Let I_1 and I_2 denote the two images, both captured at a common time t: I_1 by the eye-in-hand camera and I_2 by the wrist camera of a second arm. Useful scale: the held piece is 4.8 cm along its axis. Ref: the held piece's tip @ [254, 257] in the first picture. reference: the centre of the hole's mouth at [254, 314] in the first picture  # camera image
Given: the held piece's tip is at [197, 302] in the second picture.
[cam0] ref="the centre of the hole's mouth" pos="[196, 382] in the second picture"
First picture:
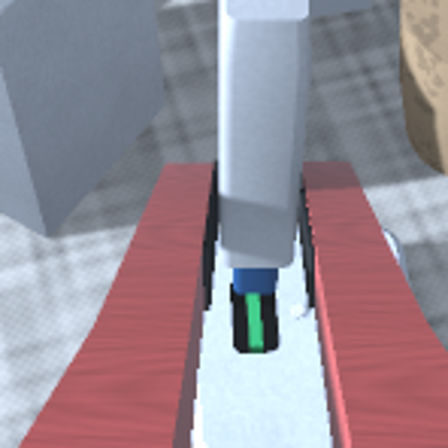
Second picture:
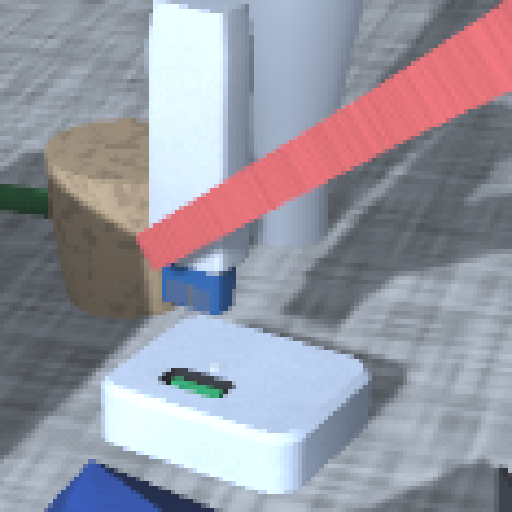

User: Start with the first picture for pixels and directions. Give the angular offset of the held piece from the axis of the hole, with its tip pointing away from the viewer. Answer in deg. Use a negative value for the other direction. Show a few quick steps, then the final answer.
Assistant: Tip at [254, 257]
30 mm back along its center line: [261, 99]
If it were straight, that would be at [251, 104]
The difference has a component of 4.5 px away from the viewer
At about 7.12 px/mm, that's 4.5 / 7.12 = 0.6 mm
Its top leans asin(0.6 / 30) = 1° that way, so its tip points toward the viewer
Answer: -1

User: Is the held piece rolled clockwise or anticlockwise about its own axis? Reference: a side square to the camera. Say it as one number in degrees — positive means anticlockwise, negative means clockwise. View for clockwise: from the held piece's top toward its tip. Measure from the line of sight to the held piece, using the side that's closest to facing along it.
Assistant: 3

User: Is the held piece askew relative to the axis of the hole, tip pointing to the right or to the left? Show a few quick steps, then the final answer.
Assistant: Tip at [254, 257]
30 mm back along its center line: [261, 99]
If it were straight, that would be at [251, 104]
The difference has a component of 9.9 px to the right
At about 9.3 px/mm, that's 9.9 / 9.3 = 1.1 mm
Its top leans asin(1.1 / 30) = 2° that way, so its tip points to the left
Answer: Left
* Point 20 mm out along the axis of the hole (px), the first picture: [252, 232]
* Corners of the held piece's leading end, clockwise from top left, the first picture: [232, 221], [275, 221], [277, 295], [232, 295]
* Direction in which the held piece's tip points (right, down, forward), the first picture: [-0.03, 0.62, 0.78]
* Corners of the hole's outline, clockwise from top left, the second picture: [154, 380], [175, 364], [239, 383], [218, 400]
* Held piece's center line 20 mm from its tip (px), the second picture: [199, 182]
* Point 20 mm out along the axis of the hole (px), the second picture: [197, 269]
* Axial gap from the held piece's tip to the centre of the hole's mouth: 14.2 mm
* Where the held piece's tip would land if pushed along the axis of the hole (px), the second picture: [197, 381]
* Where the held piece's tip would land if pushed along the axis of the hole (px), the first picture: [255, 314]

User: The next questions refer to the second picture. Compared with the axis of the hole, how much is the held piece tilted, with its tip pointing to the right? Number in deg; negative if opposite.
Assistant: 0
